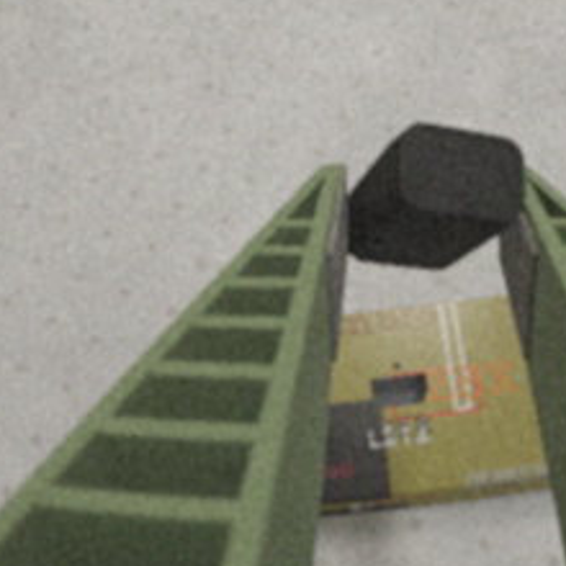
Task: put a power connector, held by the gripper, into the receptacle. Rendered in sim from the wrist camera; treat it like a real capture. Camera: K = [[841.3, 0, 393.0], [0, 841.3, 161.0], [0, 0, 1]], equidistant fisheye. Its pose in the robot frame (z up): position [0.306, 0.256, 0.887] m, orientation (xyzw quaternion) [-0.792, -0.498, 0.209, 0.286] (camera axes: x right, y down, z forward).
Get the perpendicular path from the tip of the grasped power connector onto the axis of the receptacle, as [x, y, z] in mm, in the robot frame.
[-5.6, 2.6, 0.0]

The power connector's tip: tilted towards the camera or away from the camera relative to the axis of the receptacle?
Away

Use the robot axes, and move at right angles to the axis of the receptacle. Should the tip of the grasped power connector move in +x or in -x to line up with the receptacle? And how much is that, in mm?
-x, 6 mm

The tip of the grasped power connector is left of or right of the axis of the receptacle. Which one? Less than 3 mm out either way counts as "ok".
ok

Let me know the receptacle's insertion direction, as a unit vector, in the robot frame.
[0.00, 0.00, -1.00]

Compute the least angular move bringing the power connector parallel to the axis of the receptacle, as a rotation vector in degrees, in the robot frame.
[11, -26, 0]

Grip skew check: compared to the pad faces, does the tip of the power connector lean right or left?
Left

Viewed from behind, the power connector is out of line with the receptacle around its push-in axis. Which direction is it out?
Clockwise

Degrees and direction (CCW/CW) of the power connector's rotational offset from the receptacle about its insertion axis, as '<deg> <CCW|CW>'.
6 CW

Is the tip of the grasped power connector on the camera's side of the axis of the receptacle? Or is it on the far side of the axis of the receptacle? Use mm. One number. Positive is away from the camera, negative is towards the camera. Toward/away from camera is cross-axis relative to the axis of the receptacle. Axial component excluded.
-6

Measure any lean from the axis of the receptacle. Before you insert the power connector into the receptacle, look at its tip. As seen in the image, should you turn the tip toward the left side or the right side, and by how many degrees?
The right side, 19 degrees

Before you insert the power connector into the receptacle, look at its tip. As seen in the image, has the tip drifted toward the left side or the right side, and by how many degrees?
The left side, 19 degrees

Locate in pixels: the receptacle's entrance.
[399, 390]

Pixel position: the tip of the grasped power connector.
[383, 244]

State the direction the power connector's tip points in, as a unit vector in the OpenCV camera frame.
[-0.31, 0.35, 0.88]

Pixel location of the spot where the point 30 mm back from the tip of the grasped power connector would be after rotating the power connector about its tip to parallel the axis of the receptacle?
[372, 129]

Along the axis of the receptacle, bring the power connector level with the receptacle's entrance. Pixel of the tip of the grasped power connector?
[399, 412]

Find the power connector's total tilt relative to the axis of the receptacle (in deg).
28°
